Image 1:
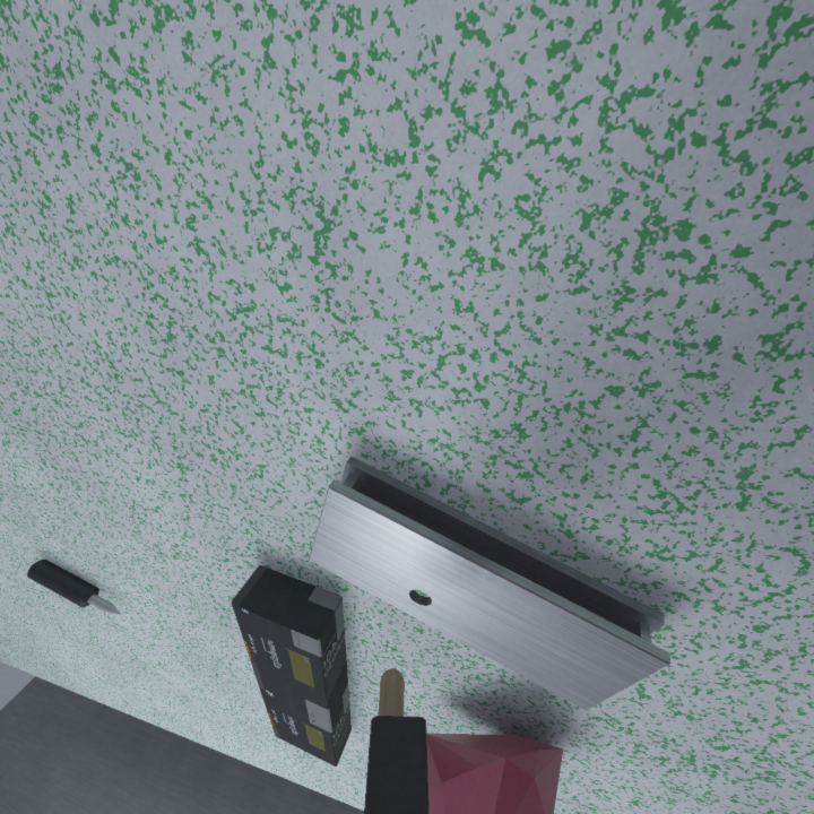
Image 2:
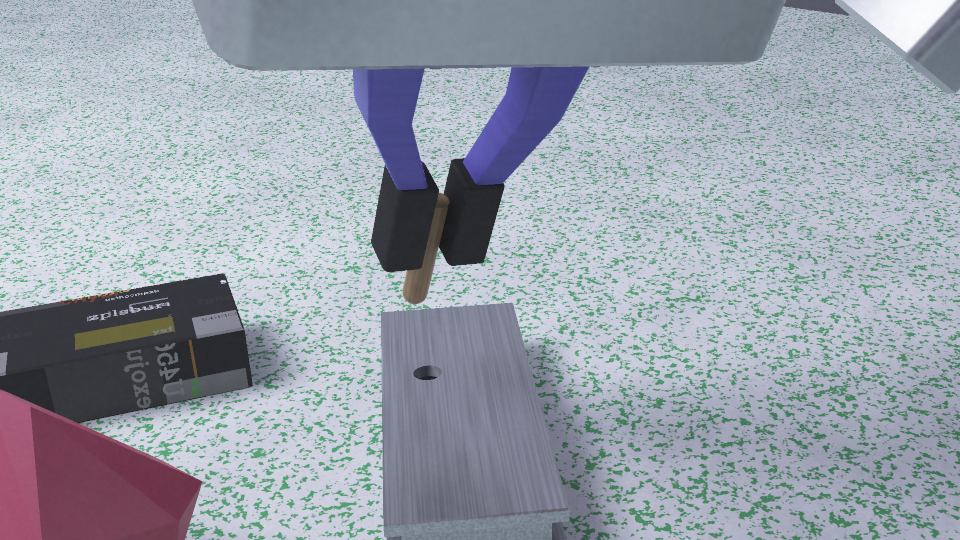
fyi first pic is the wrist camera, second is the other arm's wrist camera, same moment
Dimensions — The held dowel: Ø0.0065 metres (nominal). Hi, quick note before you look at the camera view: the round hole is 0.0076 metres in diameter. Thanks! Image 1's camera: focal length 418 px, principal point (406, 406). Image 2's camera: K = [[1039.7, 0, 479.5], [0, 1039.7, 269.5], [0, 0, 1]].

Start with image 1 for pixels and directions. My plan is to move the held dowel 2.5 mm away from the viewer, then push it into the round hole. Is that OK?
Not yet. That move goes the wrong way. Swing the held dowel's tail end 18° to the left and 11° away from the viewer, pivoting on its tip. Shift the held dowel 2.5 mm toward the viewer. Then slide it straight in.
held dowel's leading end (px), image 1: (392, 670)
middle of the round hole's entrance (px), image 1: (420, 597)
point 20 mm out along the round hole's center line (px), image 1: (396, 662)
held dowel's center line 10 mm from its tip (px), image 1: (391, 710)
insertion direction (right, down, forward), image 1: [0.34, -0.51, 0.79]
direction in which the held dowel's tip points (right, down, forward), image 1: [0.01, -0.44, 0.90]
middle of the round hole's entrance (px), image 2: (427, 372)
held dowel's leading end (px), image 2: (413, 300)
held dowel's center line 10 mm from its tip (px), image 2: (419, 271)
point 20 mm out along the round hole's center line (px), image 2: (423, 304)
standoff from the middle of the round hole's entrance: 21.4 mm
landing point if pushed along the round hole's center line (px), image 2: (418, 373)
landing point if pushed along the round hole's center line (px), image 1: (418, 601)
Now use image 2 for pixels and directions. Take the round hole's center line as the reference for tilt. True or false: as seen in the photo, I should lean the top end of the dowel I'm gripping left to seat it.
True
